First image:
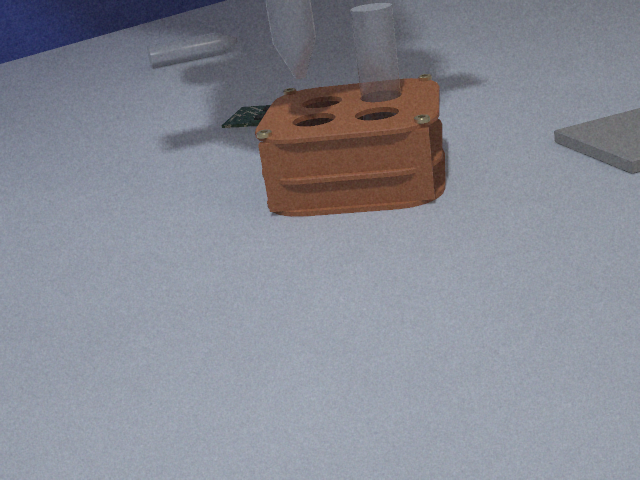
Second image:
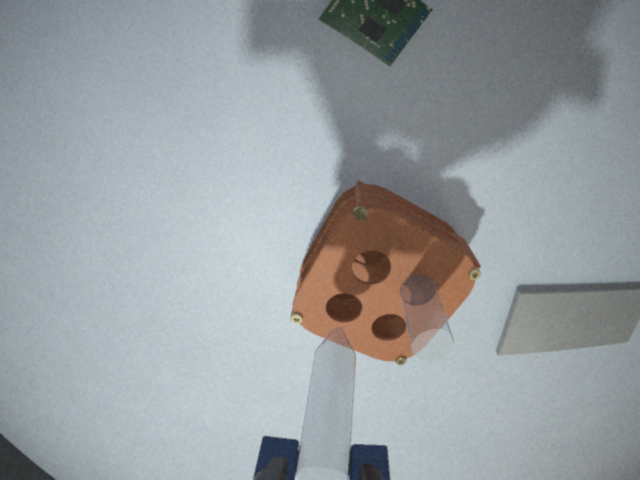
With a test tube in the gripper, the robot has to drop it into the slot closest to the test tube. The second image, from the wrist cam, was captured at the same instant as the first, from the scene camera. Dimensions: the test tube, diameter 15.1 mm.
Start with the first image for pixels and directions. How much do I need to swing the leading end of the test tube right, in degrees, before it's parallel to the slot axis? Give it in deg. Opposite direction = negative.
-1

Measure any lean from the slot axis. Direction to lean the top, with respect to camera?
Away from the camera.
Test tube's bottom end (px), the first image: (300, 77)
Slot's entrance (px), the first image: (313, 119)
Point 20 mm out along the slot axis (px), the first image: (305, 64)
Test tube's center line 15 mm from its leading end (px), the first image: (293, 35)
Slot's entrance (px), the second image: (343, 308)
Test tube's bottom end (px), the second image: (337, 329)
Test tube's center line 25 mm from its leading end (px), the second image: (332, 381)
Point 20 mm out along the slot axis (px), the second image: (343, 340)
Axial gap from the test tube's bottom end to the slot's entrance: 16 mm
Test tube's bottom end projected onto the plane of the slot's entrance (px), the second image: (338, 305)
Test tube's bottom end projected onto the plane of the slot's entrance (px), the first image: (306, 120)
